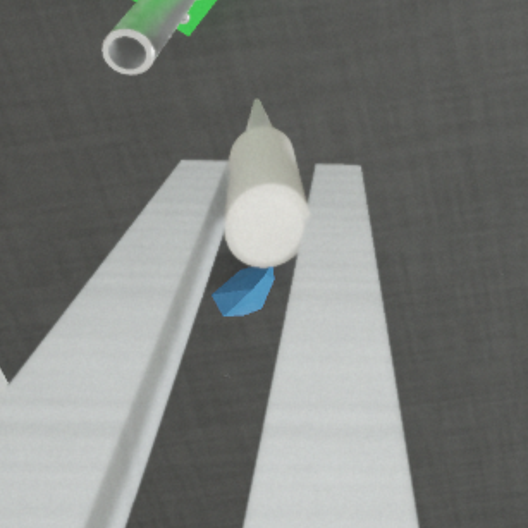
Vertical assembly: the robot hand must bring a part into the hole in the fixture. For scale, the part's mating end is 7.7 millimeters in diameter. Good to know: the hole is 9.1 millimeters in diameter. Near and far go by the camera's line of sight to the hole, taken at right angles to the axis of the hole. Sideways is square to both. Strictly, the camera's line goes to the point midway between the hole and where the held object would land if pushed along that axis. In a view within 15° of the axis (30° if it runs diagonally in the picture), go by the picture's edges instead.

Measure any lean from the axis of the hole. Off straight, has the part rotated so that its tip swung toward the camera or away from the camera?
Away from the camera

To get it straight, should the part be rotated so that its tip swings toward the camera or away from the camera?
Toward the camera

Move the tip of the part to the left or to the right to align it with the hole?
left

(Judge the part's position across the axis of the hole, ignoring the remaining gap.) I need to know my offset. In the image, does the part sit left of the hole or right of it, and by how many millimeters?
Right of it, 32.9 mm

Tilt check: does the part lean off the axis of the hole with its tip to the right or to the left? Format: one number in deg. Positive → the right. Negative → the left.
-1

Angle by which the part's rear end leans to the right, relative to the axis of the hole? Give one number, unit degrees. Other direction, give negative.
1
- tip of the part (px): (256, 102)
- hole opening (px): (127, 53)
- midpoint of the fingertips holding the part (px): (273, 183)
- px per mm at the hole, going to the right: 4.3
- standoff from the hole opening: 3.5 mm
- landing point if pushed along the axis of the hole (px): (259, 94)
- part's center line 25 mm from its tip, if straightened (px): (234, 163)
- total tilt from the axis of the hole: 23°
